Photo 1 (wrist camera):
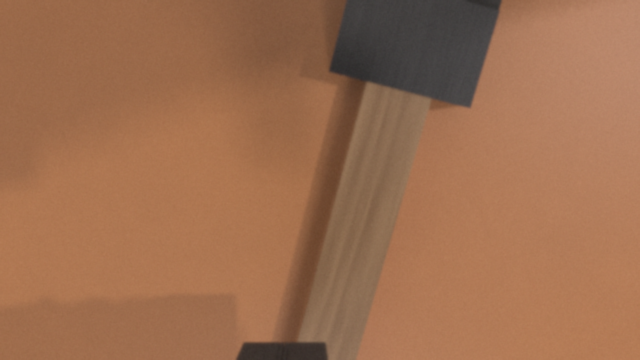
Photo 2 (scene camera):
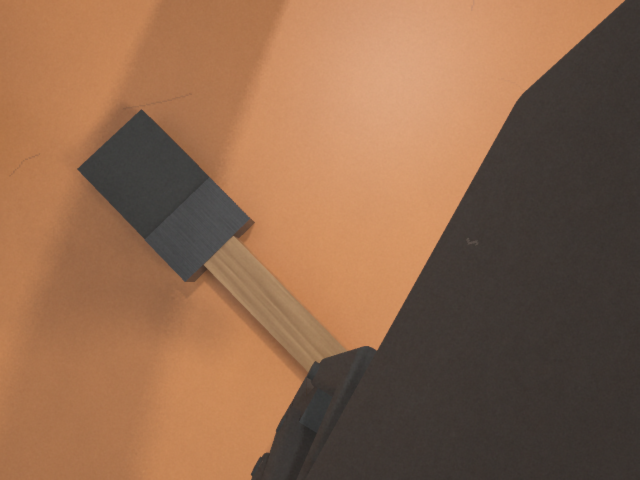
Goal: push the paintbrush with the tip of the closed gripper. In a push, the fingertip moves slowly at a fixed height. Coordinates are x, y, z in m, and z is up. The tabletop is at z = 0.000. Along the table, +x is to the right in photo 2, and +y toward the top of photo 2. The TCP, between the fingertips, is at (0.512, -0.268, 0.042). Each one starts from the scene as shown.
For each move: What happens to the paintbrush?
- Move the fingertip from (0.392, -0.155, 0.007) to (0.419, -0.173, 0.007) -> It slides along with almost no turn.
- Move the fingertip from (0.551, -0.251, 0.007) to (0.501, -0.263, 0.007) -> It slides, and turns clockwise by about 20° (seen from above).
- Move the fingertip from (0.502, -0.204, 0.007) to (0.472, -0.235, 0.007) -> It slides, and turns clockwise by about 25° (seen from above).
